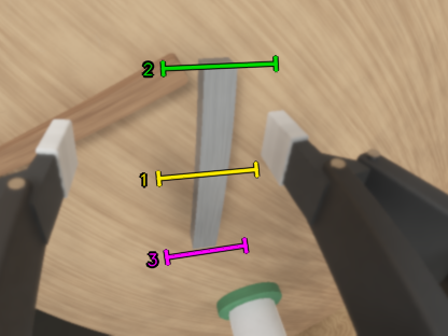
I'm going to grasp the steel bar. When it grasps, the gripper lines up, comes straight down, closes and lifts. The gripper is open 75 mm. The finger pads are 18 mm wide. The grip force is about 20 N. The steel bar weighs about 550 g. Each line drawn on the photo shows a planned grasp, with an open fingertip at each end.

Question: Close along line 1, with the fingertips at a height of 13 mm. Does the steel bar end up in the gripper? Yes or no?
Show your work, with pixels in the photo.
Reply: Open fingertips: (158, 178) and (256, 169)
Way in: clear.
The fingers overlap it by 7 mm from their tips.
Width at the pads: 21 mm
Once gripped, the pads press on it head-on.
Weight: about 550 g
Center of mass: (210, 171), 1 mm horizontally from the middle of where it's gripped
The pads can hold that.
Answer: Yes
